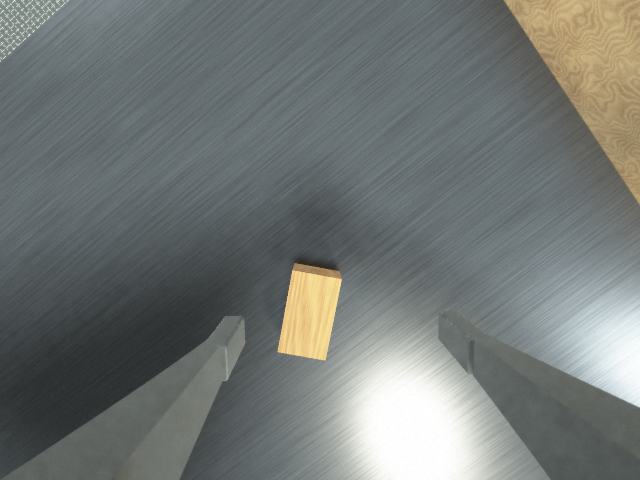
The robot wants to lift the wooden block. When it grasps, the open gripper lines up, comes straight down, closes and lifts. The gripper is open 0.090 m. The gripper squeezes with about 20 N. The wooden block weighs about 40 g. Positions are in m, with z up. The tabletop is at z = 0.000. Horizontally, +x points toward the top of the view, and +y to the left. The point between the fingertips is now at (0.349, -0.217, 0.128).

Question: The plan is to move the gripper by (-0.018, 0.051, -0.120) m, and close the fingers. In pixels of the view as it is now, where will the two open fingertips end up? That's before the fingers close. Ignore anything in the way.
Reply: (211, 295) and (323, 292)

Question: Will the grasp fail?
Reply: Yes.

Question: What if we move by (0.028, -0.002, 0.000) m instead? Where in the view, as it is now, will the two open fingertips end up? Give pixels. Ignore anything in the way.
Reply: (247, 270) and (444, 266)

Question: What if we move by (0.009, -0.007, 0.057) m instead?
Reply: (230, 372) and (525, 365)

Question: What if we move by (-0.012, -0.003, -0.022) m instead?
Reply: (260, 336) and (429, 332)

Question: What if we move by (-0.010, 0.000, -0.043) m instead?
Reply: (260, 318) and (412, 314)

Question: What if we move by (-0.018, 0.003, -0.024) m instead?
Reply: (249, 346) and (417, 342)

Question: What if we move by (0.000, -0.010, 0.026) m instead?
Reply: (257, 355) and (486, 349)

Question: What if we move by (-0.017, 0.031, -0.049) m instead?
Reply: (210, 327) and (358, 323)

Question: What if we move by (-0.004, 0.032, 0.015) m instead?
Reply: (162, 353) and (374, 348)
